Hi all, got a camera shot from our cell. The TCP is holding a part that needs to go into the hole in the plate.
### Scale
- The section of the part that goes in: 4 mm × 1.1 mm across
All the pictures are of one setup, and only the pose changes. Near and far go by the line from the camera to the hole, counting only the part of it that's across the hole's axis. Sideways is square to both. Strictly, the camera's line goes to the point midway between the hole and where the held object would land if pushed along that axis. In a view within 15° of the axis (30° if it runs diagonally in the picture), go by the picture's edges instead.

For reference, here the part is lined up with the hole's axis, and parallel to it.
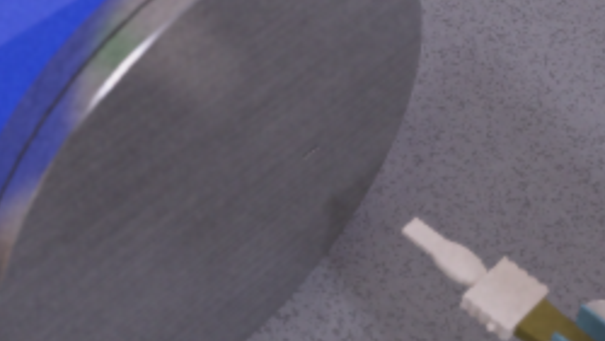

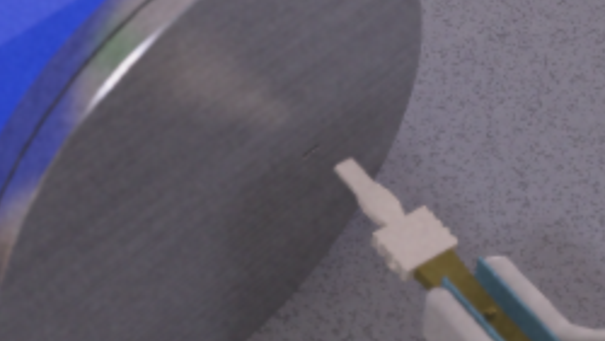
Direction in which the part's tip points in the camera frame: [-0.51, -0.58, 0.63]

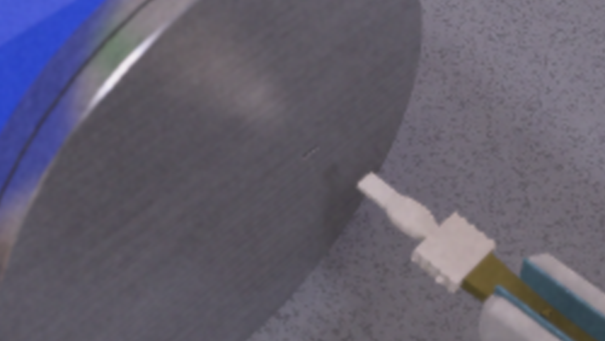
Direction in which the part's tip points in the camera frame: [-0.69, -0.55, 0.48]
